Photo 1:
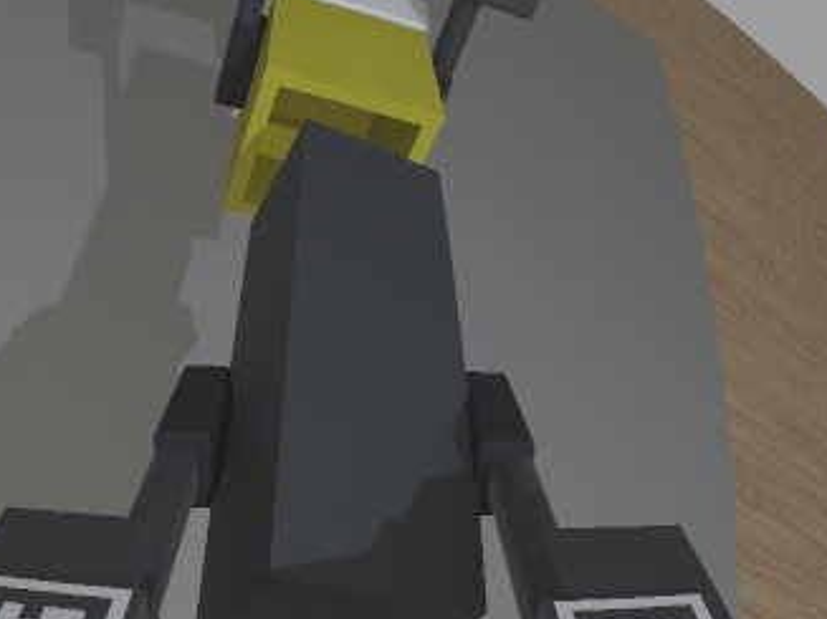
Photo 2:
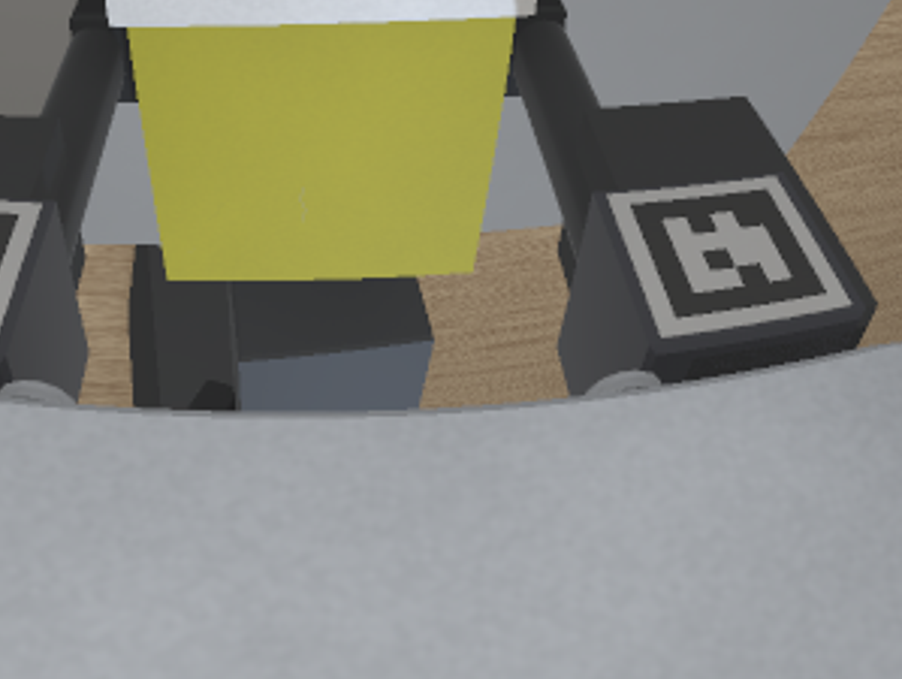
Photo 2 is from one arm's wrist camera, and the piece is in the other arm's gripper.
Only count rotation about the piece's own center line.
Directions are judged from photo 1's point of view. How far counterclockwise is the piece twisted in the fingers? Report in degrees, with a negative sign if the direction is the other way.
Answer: -25

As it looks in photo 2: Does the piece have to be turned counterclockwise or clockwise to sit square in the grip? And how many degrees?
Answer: Clockwise, 25°
